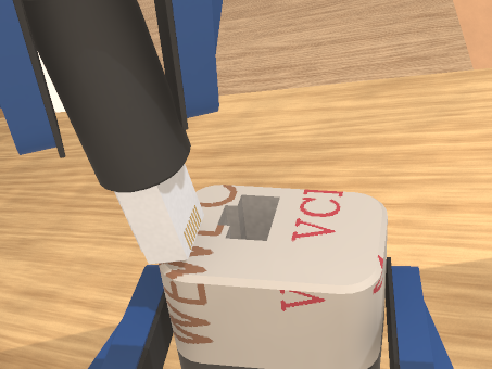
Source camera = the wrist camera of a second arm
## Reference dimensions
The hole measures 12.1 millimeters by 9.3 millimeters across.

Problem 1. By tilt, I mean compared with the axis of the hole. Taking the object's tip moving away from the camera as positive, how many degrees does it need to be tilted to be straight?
4°
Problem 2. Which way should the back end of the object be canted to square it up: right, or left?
It should be canted right.
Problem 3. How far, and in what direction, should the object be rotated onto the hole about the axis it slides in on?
3 degrees clockwise
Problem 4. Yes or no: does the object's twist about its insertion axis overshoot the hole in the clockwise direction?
No
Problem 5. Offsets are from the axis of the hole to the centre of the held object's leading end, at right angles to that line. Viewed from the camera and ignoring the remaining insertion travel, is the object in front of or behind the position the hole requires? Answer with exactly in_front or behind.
in_front
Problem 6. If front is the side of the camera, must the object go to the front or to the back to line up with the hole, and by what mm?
To the back, 4 mm.
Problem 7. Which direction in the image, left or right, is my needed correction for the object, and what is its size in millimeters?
Right, 13 mm
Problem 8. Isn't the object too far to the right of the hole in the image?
No
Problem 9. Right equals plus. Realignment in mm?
13 mm
